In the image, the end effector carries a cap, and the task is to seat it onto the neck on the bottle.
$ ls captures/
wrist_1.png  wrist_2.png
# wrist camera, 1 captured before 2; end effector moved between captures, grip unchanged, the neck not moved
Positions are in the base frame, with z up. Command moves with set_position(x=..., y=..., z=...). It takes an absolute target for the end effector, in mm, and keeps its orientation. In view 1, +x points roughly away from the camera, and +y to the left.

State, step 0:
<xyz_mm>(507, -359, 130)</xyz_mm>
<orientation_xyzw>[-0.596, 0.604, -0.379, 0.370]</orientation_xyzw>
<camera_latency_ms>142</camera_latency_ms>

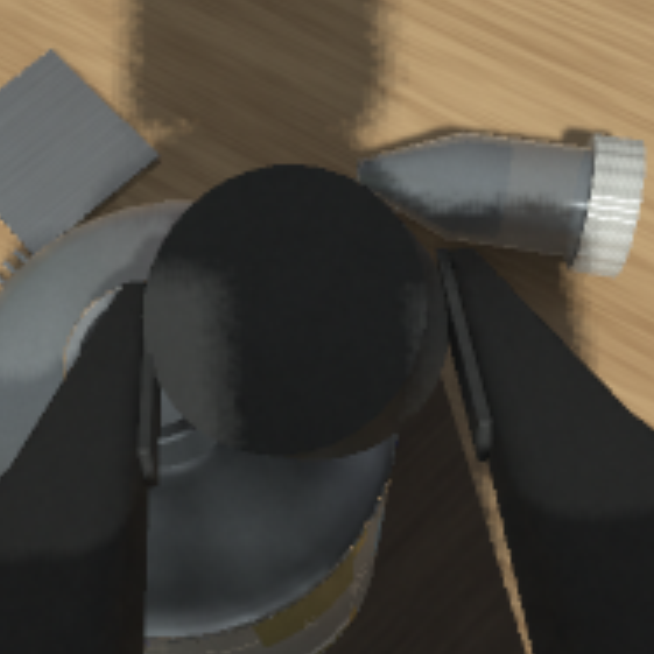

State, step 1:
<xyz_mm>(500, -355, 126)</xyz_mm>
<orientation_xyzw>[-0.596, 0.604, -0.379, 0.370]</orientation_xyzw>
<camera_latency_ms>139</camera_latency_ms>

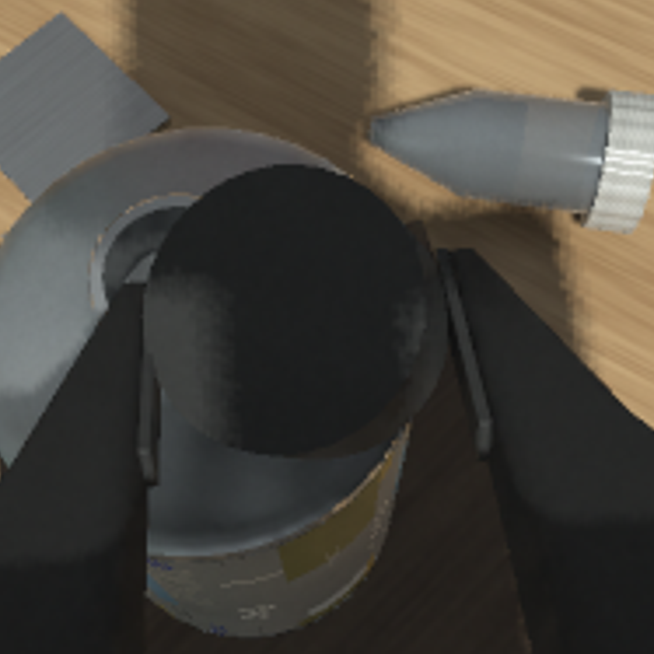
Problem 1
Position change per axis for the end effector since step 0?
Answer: (-7, 4, -4)

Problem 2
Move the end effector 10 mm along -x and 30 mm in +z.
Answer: set_position(x=490, y=-355, z=156)
